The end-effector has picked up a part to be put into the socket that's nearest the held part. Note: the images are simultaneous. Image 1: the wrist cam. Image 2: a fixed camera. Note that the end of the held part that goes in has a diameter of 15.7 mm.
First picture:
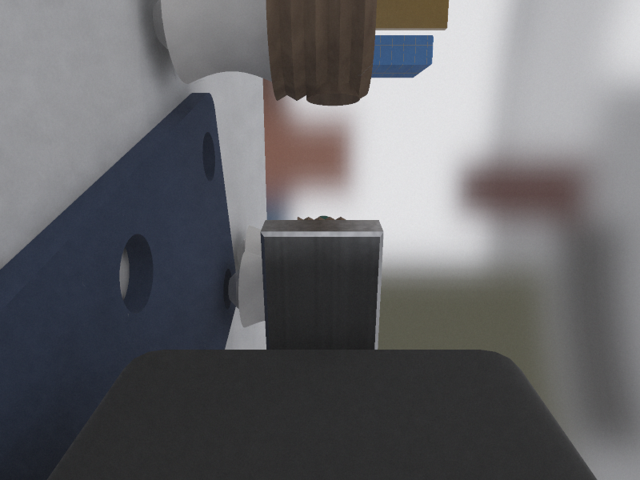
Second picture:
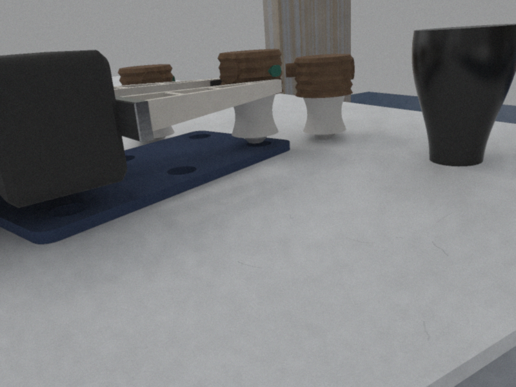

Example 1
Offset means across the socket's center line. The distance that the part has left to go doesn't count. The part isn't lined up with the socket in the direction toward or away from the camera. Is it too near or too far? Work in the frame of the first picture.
Too near
